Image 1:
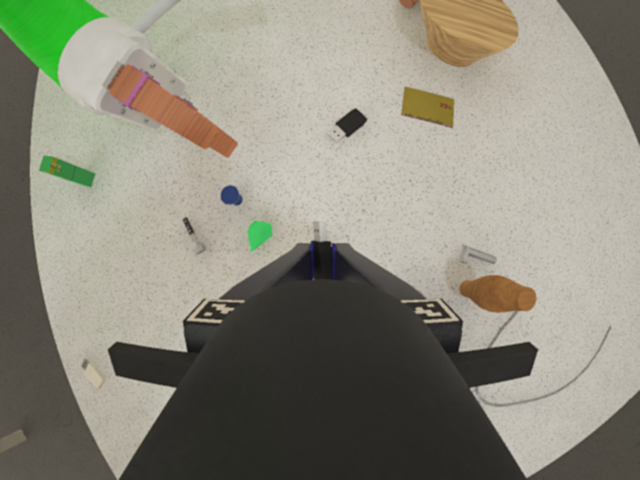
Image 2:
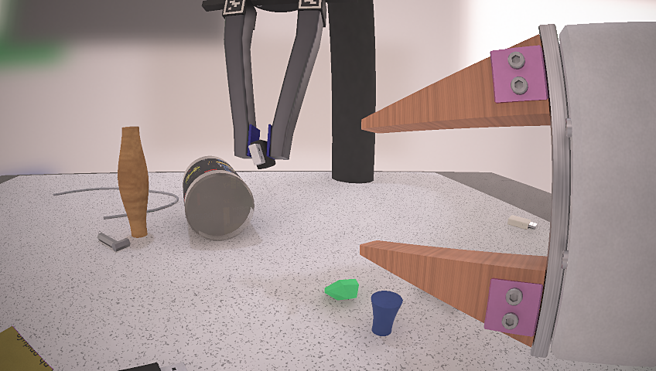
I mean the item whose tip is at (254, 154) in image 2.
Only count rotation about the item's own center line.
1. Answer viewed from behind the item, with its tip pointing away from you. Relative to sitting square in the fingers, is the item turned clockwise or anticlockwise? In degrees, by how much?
19° clockwise

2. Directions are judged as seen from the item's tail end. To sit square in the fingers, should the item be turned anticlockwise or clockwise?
anticlockwise

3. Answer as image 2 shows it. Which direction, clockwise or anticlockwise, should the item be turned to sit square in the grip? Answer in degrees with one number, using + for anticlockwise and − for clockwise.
-19

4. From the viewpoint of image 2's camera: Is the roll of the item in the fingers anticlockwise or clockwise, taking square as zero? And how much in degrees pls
19° anticlockwise
